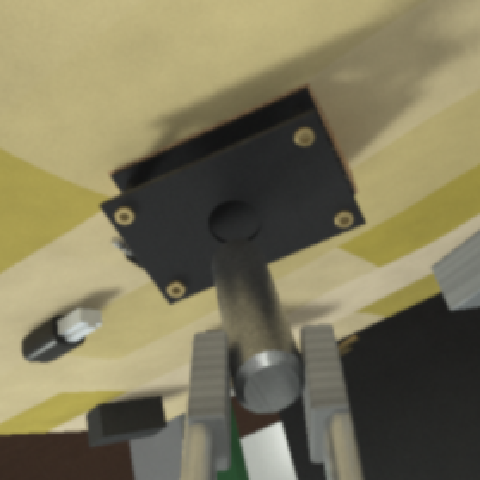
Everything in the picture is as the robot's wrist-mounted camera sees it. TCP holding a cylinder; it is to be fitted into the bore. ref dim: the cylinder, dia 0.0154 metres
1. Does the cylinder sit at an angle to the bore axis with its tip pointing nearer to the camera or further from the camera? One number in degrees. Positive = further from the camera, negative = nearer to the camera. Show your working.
Tip at x=237, y=259
50 mm back along its center line: x=266, y=368
If it were straight, that would be at x=238, y=397
The difference has a component of 25.1 px nearer to the camera
At about 3.38 px/mm, that's 25.1 / 3.38 = 7.4 mm
Its rear end leans asin(7.4 / 50) = 9° that way, so its tip points further from the camera
Answer: 9
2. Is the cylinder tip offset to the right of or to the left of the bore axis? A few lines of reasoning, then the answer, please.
Tip at x=237, y=259, bore at x=234, y=223
Gap along the axis ≈ 9.4 mm
Pushed straight in, it lands at x=237, y=241
Its miss has a component of 2.9 px to the right
Scale that way ≈ 3.34 px/mm
Offset = 2.9 / 3.34 = 0.9 mm
Answer: Right
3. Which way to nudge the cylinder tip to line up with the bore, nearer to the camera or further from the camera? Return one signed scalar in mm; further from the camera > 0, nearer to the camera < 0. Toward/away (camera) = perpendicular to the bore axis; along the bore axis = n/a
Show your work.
Tip at x=237, y=259, bore at x=234, y=223
Gap along the axis ≈ 9.4 mm
Pushed straight in, it lands at x=237, y=241
Its miss has a component of 18.3 px further from the camera
Scale that way ≈ 2.79 px/mm
Offset = 18.3 / 2.79 = 6.6 mm
Answer: -6.6
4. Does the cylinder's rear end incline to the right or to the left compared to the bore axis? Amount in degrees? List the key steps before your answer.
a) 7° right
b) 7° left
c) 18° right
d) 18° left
Tip at x=237, y=259
50 mm back along its center line: x=266, y=368
If it were straight, that would be at x=238, y=397
The difference has a component of 28.2 px to the right
At about 4.69 px/mm, that's 28.2 / 4.69 = 6.0 mm
Its rear end leans asin(6.0 / 50) = 7° that way, so its tip points to the left
Answer: a
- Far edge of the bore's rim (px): x=234, y=245
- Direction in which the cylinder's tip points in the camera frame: [-0.21, -0.32, 0.92]
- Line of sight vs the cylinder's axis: 28°
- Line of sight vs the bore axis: 33°
